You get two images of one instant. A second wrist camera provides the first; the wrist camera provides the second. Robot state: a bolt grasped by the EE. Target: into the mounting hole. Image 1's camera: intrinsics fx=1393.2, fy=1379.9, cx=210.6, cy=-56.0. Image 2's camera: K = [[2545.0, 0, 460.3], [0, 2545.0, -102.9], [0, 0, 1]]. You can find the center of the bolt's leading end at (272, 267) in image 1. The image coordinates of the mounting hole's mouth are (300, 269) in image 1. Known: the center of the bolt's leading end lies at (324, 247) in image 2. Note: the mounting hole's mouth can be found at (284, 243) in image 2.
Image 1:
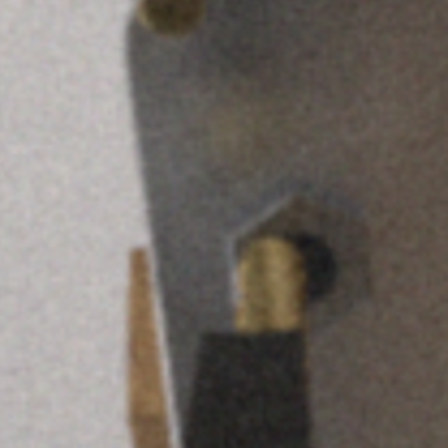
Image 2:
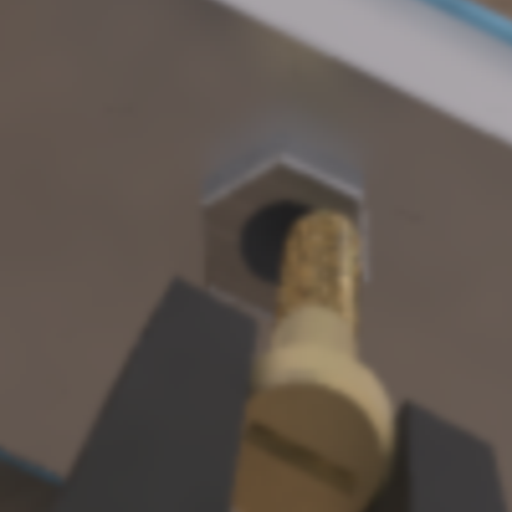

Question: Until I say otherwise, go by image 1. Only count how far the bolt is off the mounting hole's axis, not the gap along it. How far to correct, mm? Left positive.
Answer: -2.6 mm

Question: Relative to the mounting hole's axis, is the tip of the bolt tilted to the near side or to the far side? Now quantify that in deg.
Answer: 4° to the near side

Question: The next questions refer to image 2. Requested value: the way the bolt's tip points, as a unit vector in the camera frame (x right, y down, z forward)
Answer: [-0.02, -0.18, 0.98]

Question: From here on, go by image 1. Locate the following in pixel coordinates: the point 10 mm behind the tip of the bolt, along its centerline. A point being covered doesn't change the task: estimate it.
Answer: (272, 321)

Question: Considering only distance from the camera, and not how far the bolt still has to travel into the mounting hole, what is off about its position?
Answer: It is too close to the camera

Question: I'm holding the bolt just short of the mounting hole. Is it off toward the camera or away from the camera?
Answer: It's off toward the camera.

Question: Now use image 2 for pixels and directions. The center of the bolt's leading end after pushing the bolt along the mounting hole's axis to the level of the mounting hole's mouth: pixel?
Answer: (323, 227)

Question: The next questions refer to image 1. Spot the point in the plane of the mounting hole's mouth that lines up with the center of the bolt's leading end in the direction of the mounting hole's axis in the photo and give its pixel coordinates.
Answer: (270, 250)

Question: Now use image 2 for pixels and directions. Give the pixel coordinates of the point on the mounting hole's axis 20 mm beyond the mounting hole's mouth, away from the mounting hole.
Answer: (284, 348)

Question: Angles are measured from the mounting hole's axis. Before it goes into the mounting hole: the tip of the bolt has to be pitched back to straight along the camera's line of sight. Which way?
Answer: Toward the lens

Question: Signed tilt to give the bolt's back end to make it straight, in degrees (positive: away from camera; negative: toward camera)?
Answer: +4°
